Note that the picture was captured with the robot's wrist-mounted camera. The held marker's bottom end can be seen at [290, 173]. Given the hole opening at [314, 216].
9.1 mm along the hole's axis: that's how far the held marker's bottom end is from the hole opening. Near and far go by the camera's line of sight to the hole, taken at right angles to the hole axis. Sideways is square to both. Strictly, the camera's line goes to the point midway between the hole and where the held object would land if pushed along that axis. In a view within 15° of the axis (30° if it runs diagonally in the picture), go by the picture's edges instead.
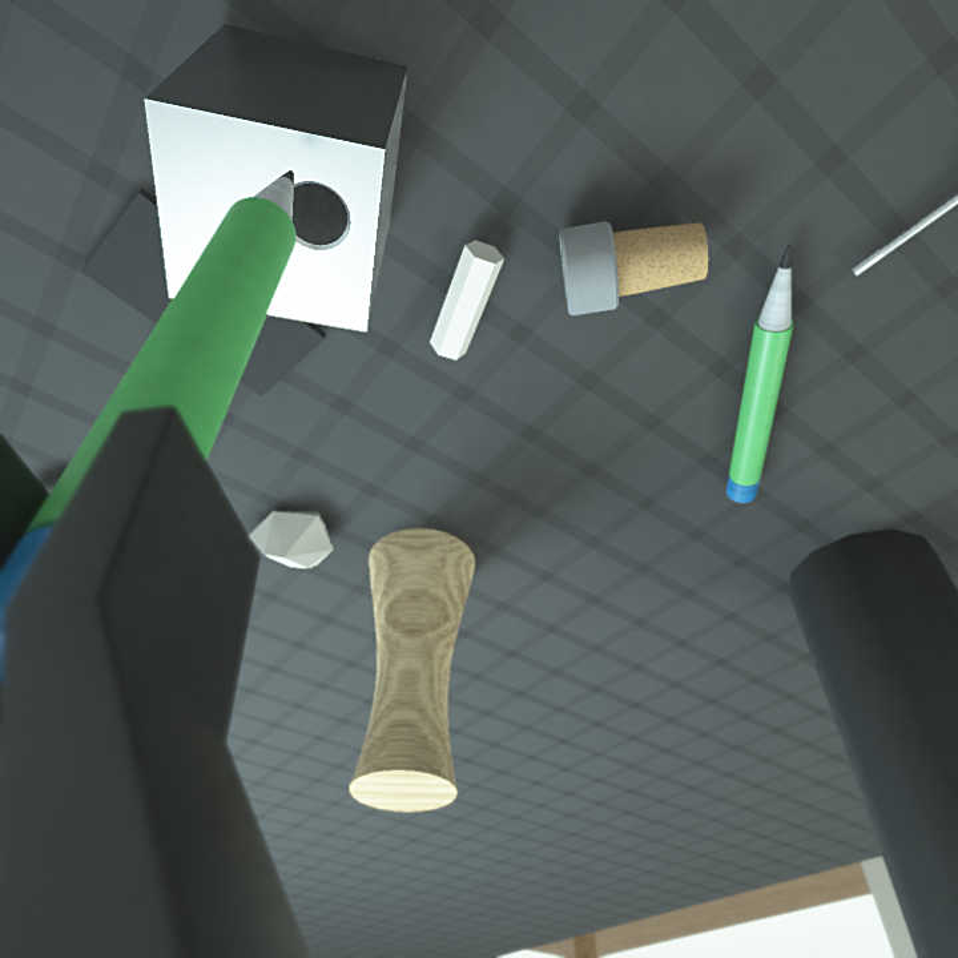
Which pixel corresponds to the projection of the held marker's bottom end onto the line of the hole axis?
[308, 234]
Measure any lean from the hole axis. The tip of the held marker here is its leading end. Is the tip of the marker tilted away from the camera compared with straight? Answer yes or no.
yes
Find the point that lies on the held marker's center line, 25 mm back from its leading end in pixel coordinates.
[266, 220]
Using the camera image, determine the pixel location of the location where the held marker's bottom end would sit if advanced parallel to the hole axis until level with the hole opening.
[298, 157]
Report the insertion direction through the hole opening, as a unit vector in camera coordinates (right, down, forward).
[0.01, -0.71, 0.70]
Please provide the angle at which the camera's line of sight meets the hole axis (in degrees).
27.6
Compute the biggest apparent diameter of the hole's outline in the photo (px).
69
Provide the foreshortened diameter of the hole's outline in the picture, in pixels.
57
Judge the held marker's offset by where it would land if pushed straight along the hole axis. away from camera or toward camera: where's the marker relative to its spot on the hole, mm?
toward camera, 11 mm
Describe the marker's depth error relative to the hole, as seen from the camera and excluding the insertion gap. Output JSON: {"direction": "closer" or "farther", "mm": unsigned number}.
{"direction": "closer", "mm": 11}
